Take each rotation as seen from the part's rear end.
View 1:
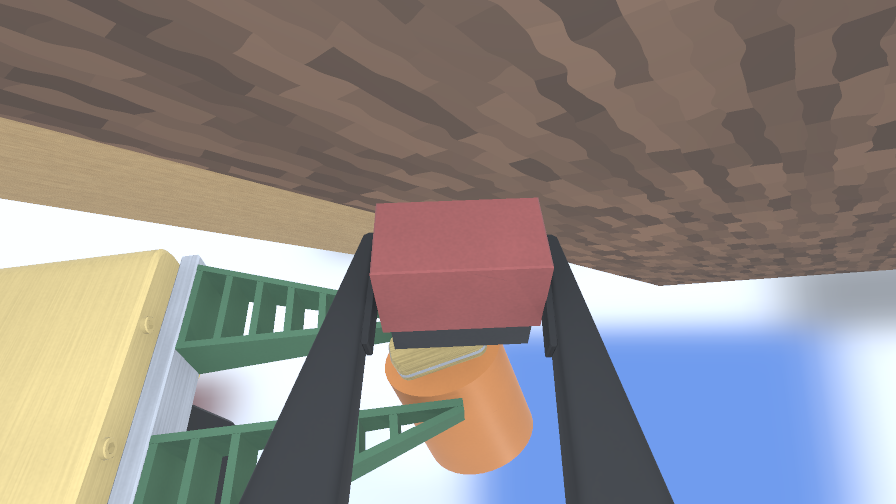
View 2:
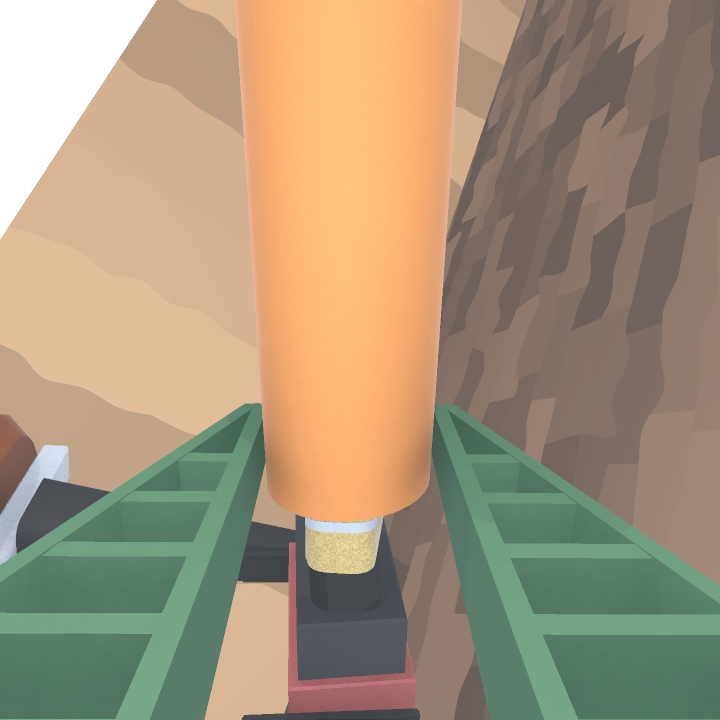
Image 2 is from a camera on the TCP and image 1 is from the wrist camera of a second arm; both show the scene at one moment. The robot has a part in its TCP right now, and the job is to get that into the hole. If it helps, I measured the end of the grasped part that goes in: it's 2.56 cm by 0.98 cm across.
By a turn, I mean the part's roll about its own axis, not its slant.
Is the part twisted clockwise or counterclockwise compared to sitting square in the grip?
clockwise
